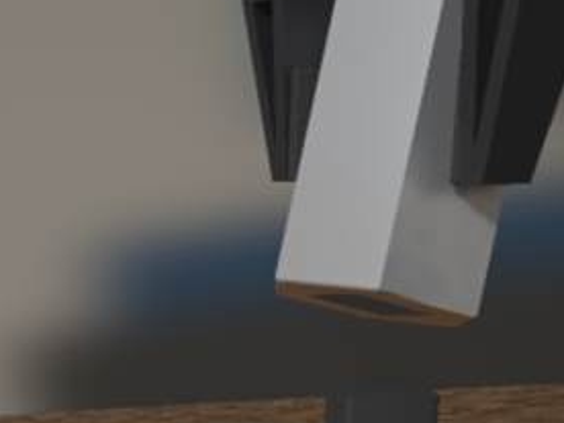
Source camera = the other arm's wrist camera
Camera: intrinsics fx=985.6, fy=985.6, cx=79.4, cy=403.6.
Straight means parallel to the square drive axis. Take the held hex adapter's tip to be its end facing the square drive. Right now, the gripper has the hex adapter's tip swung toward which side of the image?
Left

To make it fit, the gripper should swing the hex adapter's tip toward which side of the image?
Right

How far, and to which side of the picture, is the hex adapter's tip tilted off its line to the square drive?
8.1° to the left

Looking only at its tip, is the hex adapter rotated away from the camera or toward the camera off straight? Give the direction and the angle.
Toward the camera, 15.1°

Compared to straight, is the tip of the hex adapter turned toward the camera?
Yes

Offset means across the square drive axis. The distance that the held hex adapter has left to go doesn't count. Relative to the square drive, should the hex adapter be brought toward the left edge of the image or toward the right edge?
It should be brought toward the right edge.

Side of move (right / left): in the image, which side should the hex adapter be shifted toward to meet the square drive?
Right

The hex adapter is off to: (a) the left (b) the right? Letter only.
a
